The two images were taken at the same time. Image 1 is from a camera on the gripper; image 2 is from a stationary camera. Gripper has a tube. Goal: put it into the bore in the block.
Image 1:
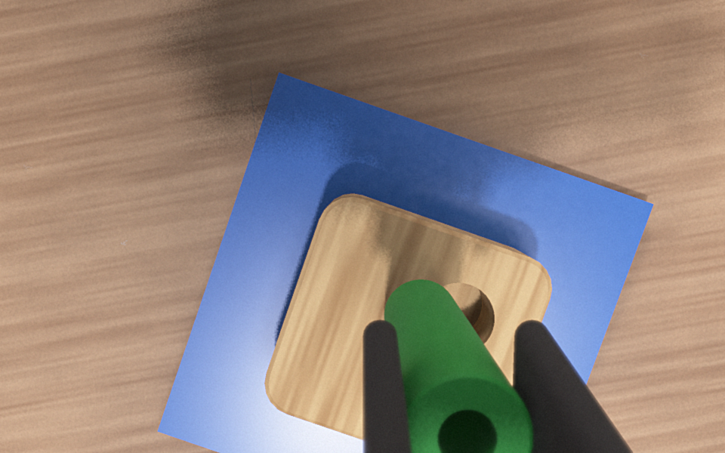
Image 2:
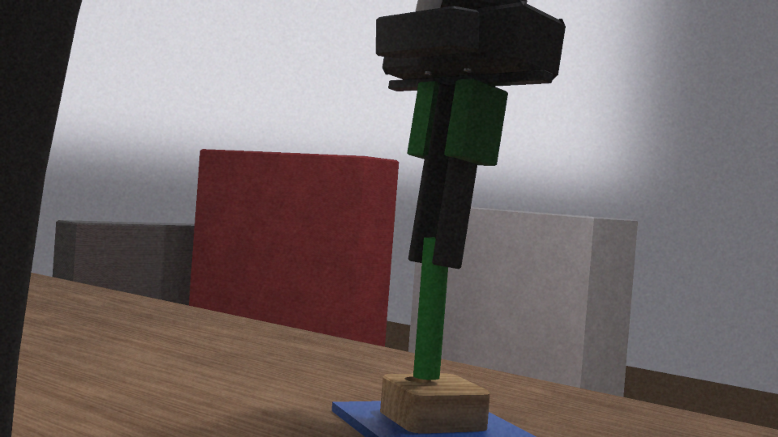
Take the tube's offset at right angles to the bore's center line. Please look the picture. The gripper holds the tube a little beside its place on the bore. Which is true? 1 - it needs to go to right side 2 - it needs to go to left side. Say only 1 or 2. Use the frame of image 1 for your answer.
1
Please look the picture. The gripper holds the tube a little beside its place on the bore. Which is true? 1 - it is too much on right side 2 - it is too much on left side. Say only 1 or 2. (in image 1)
2
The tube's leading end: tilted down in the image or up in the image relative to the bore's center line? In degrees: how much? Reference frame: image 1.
0.0 degrees
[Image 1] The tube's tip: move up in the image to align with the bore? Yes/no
no
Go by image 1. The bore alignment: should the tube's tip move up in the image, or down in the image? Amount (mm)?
1.4 mm down
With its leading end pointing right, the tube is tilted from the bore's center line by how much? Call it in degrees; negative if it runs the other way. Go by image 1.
0.0
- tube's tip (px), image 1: [420, 315]
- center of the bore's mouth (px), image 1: [458, 319]
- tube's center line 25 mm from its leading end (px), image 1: [429, 338]
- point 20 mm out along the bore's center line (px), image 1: [469, 336]
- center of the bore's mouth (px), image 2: [417, 379]
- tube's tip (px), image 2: [426, 377]
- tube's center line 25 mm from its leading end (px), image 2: [429, 337]
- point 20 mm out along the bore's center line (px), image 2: [420, 348]
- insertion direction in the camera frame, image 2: [-0.08, 1.00, 0.02]
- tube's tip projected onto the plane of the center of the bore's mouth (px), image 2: [425, 382]
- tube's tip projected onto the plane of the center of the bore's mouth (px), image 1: [419, 313]
